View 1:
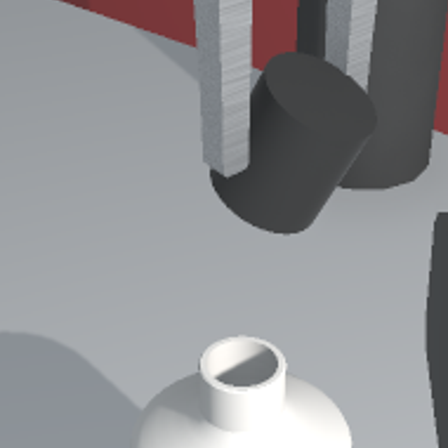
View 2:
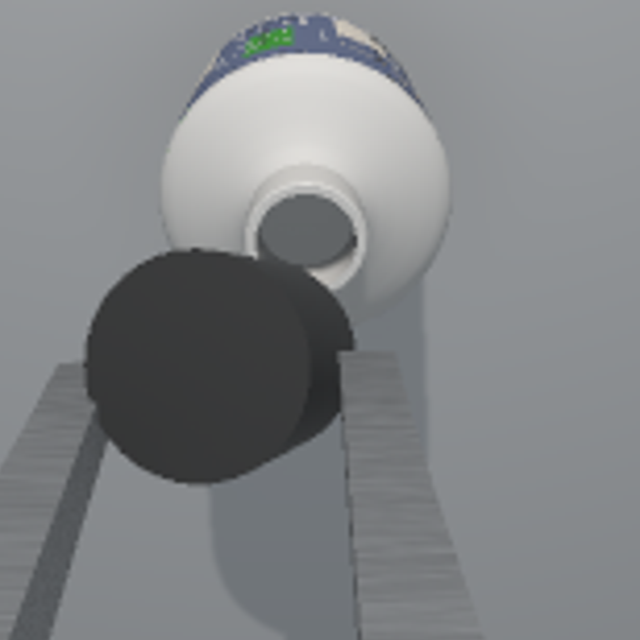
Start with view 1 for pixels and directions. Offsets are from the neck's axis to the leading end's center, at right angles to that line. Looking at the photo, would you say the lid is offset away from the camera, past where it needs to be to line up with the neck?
Yes

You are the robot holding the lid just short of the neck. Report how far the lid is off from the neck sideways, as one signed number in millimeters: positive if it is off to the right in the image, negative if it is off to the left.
+4.5 mm

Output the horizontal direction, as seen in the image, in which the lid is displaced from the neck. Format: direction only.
right

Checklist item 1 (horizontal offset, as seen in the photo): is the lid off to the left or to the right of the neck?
Right

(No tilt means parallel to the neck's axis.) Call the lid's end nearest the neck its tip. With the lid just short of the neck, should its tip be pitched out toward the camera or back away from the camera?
Out toward the camera

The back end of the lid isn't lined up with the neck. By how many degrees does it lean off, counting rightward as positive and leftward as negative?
+23°

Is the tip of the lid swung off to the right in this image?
No.

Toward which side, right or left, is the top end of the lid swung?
right
